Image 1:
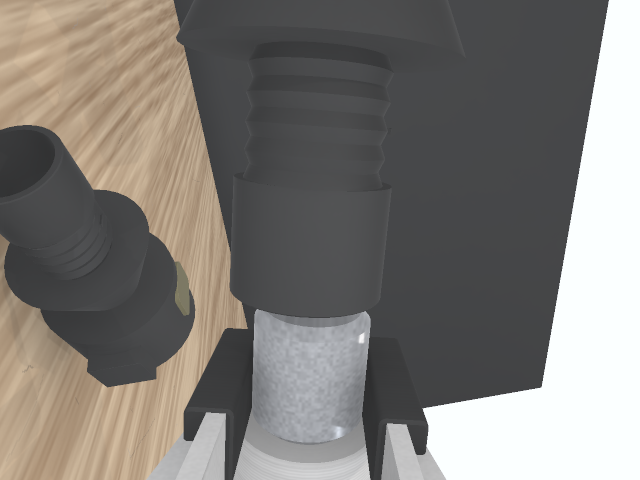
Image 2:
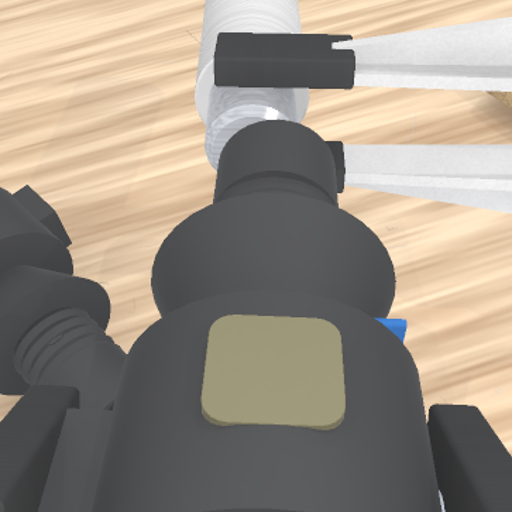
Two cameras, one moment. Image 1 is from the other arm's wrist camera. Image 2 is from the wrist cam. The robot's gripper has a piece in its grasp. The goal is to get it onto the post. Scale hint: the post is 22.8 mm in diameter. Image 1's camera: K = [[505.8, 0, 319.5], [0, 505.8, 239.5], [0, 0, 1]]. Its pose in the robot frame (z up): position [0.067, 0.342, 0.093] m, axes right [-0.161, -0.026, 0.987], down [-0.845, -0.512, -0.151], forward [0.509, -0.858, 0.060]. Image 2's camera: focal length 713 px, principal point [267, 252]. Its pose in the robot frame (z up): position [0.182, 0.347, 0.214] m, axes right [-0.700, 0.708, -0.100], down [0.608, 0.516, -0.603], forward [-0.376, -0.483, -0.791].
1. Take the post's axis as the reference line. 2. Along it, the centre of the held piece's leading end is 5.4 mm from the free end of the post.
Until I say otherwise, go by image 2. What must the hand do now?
Tilt the piece's rear end 3° right, pivoting on its leading end. Move the piece 5.5 mm left and 1.8 mm toward the camera. Then slide it straight on.
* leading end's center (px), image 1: [305, 290]
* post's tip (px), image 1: [313, 306]
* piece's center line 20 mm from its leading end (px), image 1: [313, 181]
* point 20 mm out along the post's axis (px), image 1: [319, 206]
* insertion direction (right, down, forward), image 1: [-0.06, 0.96, 0.26]
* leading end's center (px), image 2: [276, 170]
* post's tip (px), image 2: [252, 151]
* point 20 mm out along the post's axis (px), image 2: [252, 202]
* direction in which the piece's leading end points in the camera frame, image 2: [0.03, -0.65, 0.76]
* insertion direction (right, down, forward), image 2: [-0.02, -0.66, 0.75]
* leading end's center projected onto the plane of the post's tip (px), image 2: [275, 157]
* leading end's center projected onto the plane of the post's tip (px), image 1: [303, 317]
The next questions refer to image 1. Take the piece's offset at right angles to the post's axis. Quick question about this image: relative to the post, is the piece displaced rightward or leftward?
It's displaced leftward.
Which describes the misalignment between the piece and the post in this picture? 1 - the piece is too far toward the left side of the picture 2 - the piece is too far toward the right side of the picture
1
